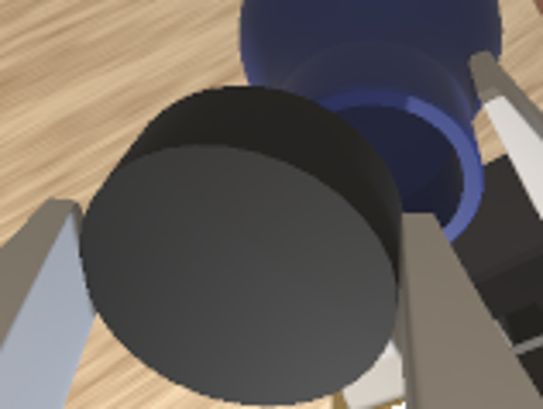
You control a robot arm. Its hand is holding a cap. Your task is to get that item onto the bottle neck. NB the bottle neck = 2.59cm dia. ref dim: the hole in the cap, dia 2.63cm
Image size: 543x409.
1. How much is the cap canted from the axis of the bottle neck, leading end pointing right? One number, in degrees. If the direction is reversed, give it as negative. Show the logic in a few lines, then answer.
Leading end at (260, 216)
10 mm back along its center line: (239, 271)
If it were straight, that would be at (249, 276)
The difference has a component of 9.8 px left
At about 10.4 px/mm, that's 9.8 / 10.4 = 0.9 mm
Its rear end leans asin(0.9 / 10) = 5° that way, so its leading end points right
Final answer: 5
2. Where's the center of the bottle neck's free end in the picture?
(372, 186)
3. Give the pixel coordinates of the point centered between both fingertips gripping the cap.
(240, 258)
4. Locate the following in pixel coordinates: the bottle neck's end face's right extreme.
(478, 194)
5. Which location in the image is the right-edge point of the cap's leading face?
(402, 237)
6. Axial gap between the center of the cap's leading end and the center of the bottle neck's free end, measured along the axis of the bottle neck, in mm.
7.6 mm
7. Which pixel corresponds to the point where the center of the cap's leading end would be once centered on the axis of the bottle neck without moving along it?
(372, 225)
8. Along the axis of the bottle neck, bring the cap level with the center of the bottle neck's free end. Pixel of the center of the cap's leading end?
(267, 177)
